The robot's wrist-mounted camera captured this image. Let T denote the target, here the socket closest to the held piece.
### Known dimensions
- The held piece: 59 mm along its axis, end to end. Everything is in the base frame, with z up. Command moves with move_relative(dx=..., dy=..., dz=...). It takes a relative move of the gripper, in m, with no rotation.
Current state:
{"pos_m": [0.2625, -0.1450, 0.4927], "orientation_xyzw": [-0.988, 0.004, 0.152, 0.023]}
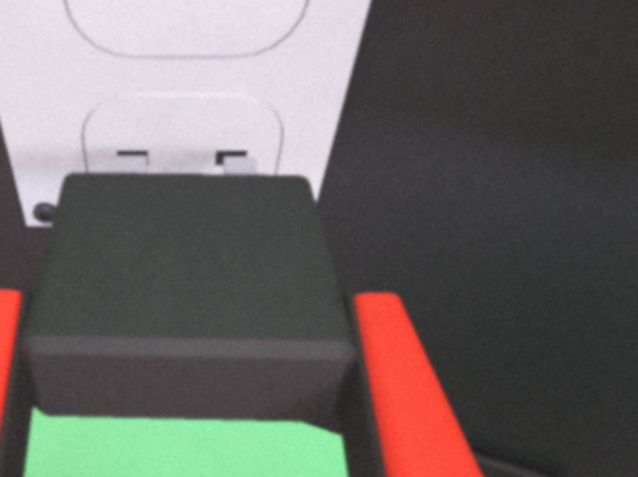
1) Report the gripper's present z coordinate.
0.4927
